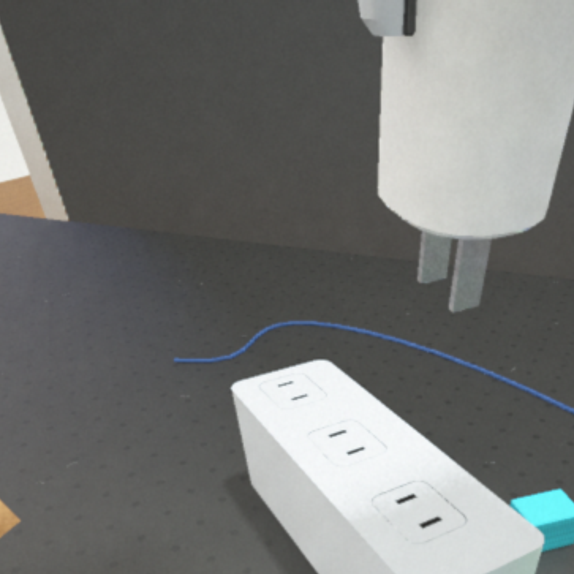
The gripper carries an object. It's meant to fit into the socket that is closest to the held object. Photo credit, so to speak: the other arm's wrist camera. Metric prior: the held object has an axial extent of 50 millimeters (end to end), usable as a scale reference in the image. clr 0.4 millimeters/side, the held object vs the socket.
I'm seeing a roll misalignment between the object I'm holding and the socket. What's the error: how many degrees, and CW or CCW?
4° CW

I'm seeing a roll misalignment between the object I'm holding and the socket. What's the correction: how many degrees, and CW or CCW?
4° CCW

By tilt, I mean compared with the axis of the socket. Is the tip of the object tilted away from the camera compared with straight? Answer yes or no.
yes

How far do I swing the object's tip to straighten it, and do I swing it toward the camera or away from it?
7°, toward the camera

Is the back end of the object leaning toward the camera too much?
Yes

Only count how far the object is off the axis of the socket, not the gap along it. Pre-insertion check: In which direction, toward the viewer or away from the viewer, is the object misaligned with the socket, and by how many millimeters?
Toward the viewer, 4 mm

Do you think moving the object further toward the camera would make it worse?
Yes

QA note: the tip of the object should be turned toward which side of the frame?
Right

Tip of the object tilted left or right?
Left

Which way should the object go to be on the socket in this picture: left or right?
left

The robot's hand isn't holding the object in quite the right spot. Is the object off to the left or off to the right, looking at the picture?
It's off to the right.
